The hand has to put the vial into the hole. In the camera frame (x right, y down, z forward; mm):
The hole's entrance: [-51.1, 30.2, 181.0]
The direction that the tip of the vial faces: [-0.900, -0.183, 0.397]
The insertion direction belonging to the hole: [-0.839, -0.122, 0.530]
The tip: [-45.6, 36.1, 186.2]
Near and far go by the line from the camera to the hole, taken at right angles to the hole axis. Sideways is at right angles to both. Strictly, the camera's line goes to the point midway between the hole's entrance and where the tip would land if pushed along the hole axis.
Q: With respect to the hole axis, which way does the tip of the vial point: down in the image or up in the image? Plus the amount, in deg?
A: 0 deg
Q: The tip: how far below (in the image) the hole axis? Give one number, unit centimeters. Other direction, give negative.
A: +0.27
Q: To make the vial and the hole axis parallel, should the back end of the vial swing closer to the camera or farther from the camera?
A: Closer
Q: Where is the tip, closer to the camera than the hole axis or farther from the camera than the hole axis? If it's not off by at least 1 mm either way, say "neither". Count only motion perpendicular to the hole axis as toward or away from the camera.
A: Farther
